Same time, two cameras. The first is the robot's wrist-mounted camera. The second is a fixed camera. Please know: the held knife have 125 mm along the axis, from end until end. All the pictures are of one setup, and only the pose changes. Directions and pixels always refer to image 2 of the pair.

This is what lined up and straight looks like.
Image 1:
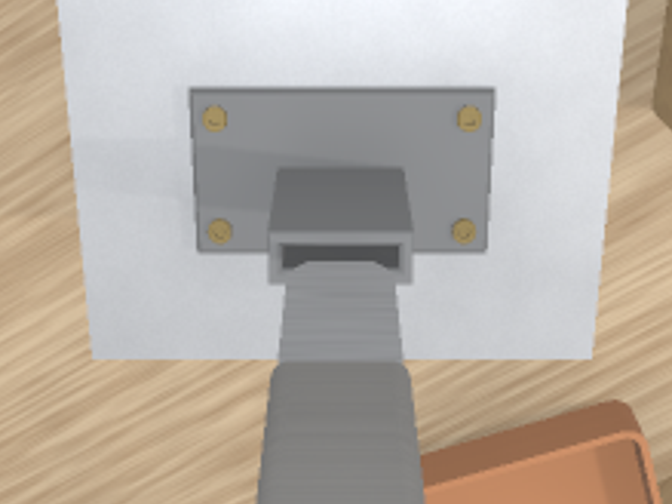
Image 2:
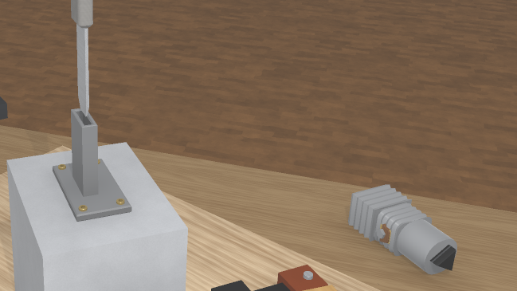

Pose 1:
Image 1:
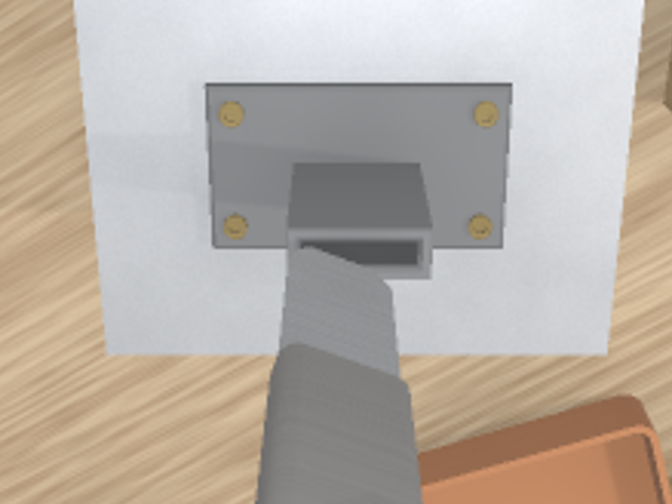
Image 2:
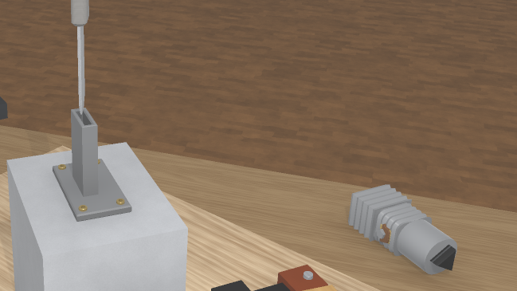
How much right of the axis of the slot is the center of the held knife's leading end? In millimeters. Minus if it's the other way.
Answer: -1.0

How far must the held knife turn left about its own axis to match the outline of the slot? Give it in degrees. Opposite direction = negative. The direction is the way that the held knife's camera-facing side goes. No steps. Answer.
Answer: -21

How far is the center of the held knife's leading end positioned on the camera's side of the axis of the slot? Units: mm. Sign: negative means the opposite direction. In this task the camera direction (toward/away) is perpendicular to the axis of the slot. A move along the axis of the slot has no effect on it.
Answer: -3.5

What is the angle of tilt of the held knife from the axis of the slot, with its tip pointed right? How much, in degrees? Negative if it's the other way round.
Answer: 0

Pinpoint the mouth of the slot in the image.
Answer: (83, 116)

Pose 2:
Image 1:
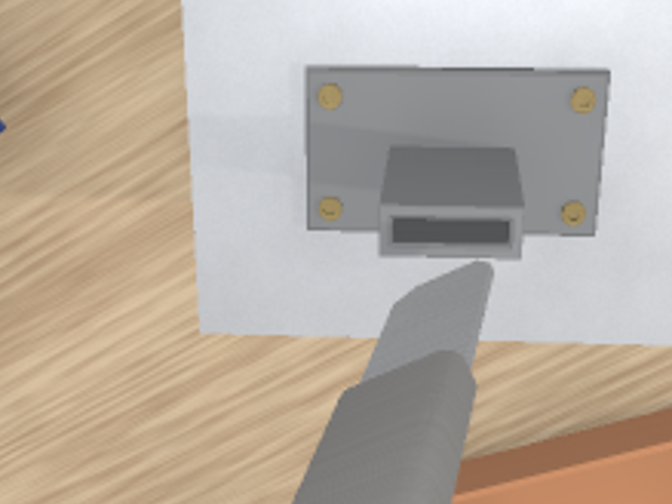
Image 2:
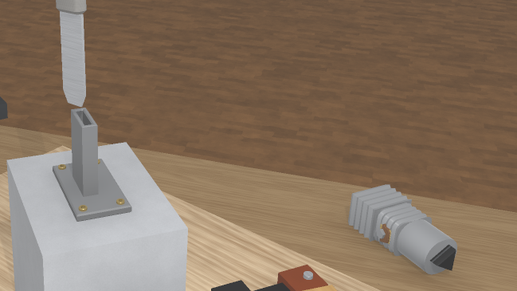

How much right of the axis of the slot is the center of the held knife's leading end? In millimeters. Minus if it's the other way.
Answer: -5.3

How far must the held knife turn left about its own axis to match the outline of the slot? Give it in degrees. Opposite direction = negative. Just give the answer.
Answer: 27

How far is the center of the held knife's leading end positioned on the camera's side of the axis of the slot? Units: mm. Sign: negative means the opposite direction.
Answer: 1.1

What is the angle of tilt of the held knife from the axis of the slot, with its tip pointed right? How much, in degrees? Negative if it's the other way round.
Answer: 1

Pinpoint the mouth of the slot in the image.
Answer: (83, 116)

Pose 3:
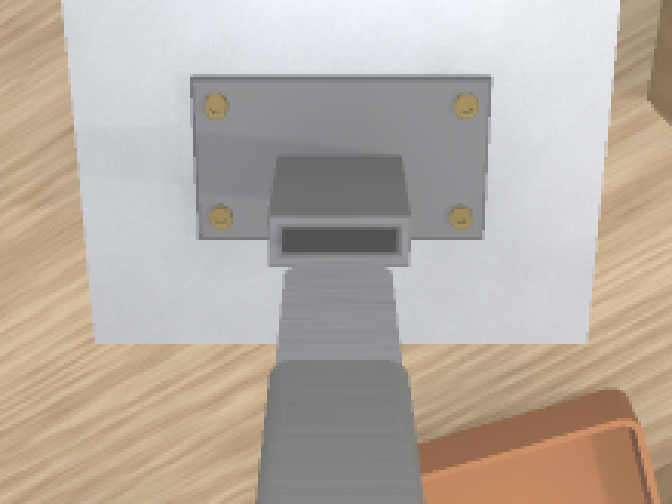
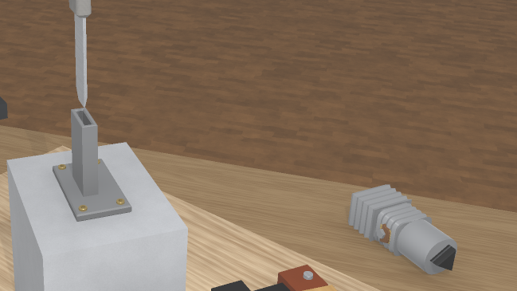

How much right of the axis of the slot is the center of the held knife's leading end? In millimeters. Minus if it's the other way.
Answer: -1.1

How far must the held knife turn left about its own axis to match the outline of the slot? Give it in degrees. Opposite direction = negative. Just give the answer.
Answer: 0

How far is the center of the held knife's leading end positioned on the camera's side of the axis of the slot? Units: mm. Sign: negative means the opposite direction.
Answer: 0.1

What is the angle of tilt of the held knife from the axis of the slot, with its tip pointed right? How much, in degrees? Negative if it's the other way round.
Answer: 0

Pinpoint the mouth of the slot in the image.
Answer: (83, 116)

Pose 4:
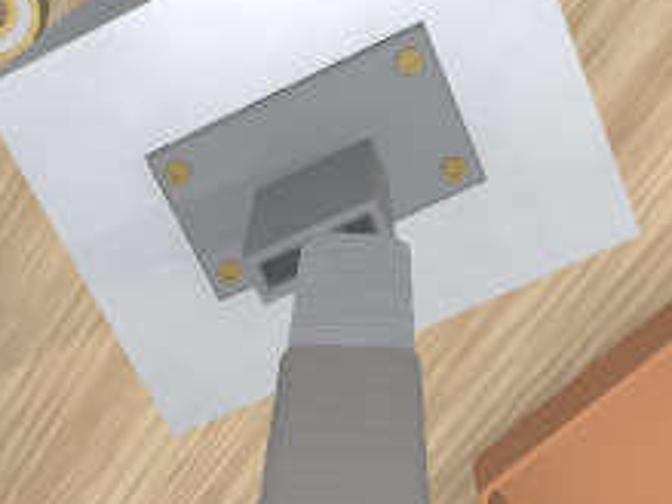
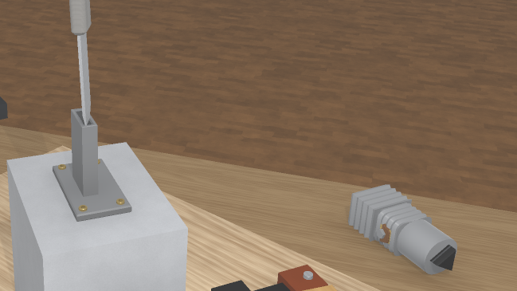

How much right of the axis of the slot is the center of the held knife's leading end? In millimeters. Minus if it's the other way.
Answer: 2.2

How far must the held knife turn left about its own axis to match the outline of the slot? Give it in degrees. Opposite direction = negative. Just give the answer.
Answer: -25

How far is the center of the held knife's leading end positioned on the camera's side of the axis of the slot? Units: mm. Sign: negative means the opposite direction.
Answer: 7.5

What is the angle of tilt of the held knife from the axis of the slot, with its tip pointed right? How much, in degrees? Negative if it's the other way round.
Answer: 2

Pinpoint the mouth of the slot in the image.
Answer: (83, 116)

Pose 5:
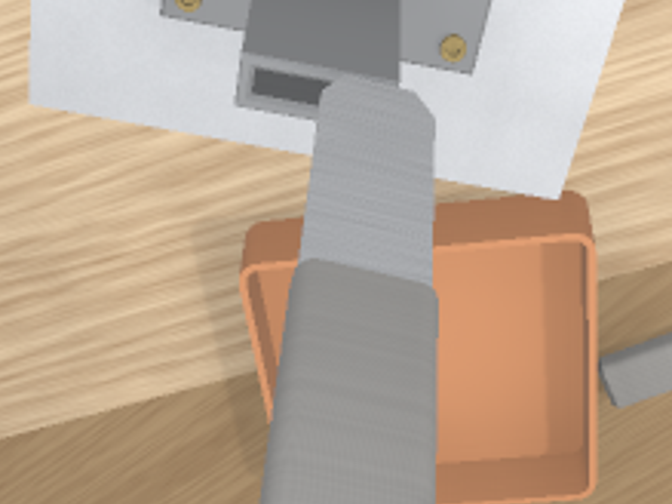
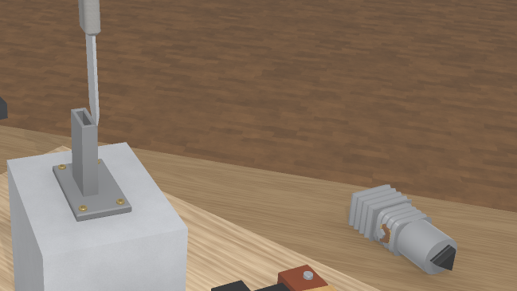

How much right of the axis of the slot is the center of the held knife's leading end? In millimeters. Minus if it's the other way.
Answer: 6.8

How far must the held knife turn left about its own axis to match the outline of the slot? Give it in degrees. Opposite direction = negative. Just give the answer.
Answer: -3

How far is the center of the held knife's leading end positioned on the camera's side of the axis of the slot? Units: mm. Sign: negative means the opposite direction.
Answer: 8.8

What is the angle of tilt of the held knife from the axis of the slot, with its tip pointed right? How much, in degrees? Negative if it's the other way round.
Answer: 2

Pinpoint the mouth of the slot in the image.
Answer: (83, 116)
